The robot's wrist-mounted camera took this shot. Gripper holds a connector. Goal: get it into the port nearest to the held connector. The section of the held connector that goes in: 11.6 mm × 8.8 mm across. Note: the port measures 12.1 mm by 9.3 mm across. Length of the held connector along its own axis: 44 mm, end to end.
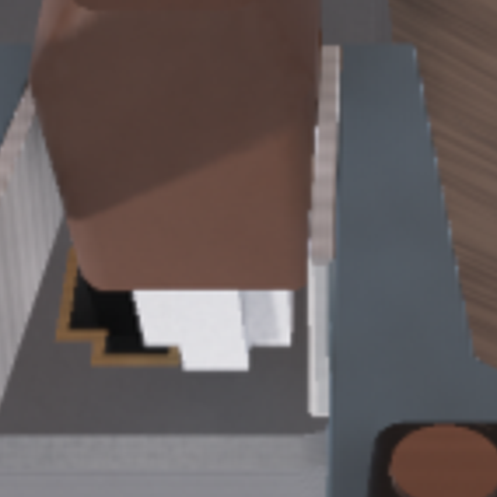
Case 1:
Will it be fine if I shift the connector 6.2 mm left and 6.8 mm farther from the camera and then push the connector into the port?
Yes. It's already straight, so go ahead.
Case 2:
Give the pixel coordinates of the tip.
[221, 307]
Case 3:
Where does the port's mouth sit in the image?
[143, 293]
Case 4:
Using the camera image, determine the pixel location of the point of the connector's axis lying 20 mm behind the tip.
[201, 171]
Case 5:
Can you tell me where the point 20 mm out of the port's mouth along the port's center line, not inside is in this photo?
[114, 166]
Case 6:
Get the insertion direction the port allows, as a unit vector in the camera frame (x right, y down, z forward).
[0.00, 0.68, 0.73]
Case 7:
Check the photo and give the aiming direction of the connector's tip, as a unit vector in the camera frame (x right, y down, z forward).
[0.00, 0.69, 0.73]
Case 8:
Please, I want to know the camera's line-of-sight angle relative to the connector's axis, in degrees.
28
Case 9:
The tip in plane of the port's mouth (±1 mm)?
no
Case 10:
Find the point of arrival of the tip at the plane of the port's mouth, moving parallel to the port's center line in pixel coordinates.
[227, 346]
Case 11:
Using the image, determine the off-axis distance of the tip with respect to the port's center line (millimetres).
9.2
